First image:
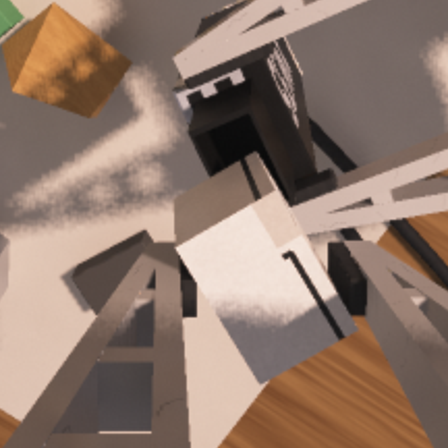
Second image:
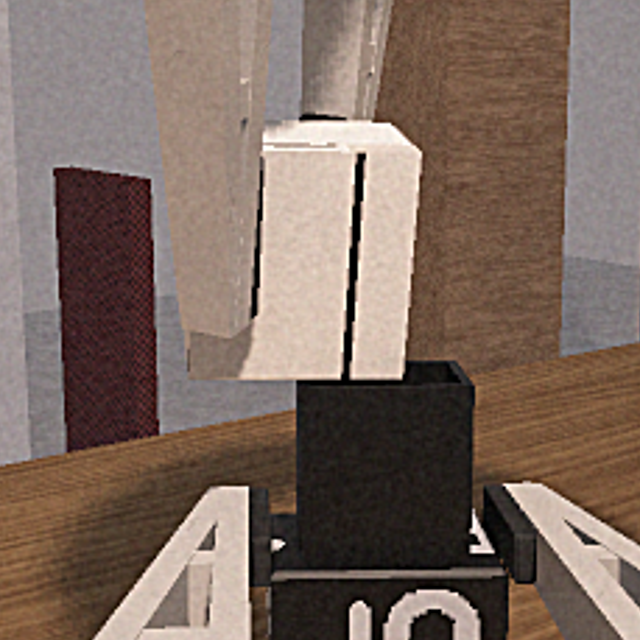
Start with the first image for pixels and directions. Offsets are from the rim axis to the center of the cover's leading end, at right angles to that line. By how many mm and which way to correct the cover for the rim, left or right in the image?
2 mm left
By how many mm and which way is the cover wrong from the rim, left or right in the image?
2 mm right
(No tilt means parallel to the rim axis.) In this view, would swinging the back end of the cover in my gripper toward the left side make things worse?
No
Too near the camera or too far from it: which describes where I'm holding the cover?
Too far from it.
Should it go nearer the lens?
Yes
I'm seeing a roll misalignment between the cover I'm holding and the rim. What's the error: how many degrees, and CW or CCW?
5° CCW
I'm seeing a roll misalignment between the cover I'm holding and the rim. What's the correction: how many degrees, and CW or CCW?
5° CW
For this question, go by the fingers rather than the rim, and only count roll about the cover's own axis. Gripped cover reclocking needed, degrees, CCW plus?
-30°
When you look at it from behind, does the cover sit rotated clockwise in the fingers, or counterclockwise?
counterclockwise
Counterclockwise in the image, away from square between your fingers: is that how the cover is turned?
Yes
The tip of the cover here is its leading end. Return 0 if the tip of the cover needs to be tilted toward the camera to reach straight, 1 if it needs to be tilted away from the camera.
0
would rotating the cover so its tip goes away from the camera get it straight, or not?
no
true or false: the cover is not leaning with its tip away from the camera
false
